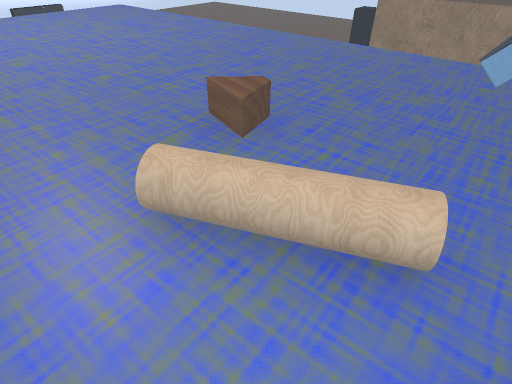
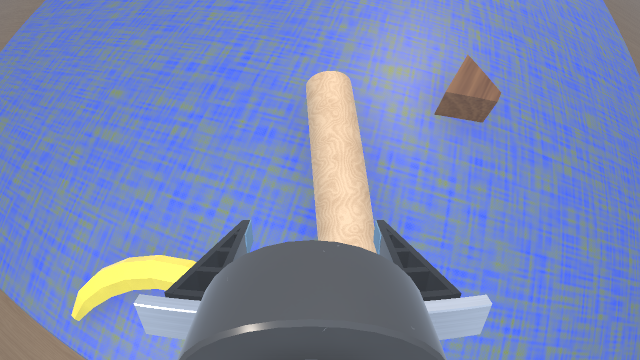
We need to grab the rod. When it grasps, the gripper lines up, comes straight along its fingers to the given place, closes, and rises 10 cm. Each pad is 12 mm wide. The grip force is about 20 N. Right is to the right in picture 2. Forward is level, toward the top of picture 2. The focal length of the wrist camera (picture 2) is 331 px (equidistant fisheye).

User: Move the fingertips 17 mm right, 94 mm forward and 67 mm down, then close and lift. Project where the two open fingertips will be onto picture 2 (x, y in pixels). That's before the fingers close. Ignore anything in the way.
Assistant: [298, 136] and [373, 137]

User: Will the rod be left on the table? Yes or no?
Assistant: No
